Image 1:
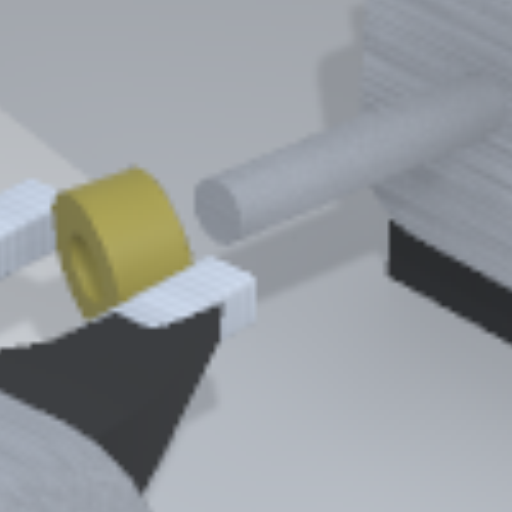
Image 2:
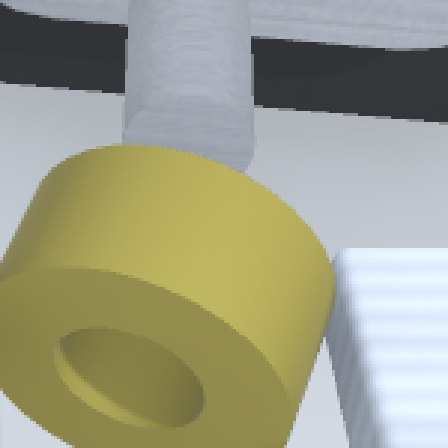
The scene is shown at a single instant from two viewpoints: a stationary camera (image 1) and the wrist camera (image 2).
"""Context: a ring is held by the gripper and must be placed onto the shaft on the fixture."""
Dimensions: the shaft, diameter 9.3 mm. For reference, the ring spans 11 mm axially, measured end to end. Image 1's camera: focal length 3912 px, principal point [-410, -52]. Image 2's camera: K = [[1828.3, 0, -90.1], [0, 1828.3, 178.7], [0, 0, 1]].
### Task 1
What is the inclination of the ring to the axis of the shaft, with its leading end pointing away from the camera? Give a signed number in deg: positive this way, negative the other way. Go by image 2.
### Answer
-7
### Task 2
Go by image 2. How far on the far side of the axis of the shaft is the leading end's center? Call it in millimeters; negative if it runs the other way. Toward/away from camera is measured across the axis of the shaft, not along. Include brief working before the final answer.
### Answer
Image 2: leading end at [180, 254], shaft at [188, 146]
Image 1: leading end at [161, 243], shaft at [217, 211]
Let g be the gap along the axis, d the offset away from image 2's camera, and s the offset to the right in image 2
s ≈ -0.5 mm
In image 2 it looks 7.3 mm out along the axis: 0.64 g + 0.77 d = 7.3
In image 1 it looks 1.0 mm across the axis (down is positive): 0.85 d + 0.52 s = 1.0
Solving: g = 9.6 mm, d = 1.5 mm
Final answer: 1.5
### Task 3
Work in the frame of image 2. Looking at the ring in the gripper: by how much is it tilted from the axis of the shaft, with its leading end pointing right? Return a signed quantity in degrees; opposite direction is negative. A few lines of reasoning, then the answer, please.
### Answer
Leading end at [180, 254]
10 mm back along its center line: [133, 368]
If it were straight, that would be at [179, 362]
The difference has a component of 46.5 px left
At about 15.71 px/mm, that's 46.5 / 15.71 = 3.0 mm
Its back end leans asin(3.0 / 10) = 17° that way, so its leading end points right
Final answer: 17
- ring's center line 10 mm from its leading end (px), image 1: [93, 266]
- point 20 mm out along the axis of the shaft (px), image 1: [104, 258]
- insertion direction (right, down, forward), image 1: [0.82, -0.27, 0.50]
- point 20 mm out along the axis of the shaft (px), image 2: [187, 350]
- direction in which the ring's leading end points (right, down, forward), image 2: [0.39, -0.71, 0.59]
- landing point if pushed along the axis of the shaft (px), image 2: [181, 162]
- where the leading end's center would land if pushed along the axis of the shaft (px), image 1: [215, 220]
